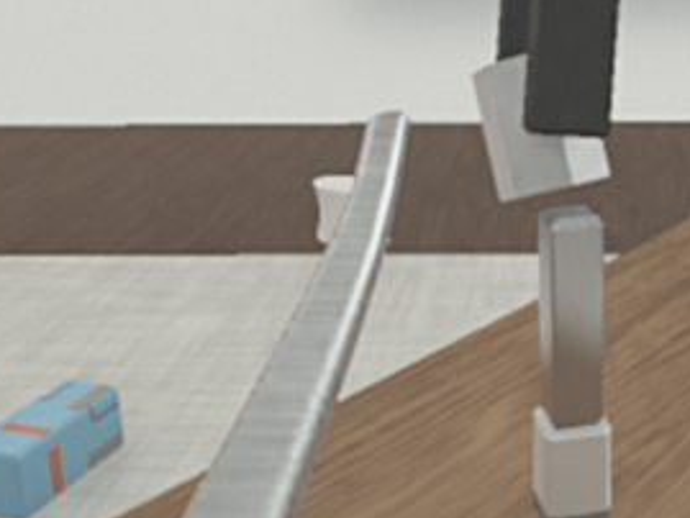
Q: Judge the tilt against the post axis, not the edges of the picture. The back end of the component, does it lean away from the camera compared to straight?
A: Yes
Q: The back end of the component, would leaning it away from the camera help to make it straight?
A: No
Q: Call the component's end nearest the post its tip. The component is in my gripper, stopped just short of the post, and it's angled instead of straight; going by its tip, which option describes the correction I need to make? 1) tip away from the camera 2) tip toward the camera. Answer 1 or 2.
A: 1
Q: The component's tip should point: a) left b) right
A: a
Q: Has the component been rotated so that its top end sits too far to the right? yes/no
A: no
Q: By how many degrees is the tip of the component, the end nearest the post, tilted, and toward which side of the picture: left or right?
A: 13° to the right
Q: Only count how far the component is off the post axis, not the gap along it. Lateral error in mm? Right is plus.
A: -4 mm
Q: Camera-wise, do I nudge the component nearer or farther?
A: nearer
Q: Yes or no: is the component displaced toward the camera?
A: No
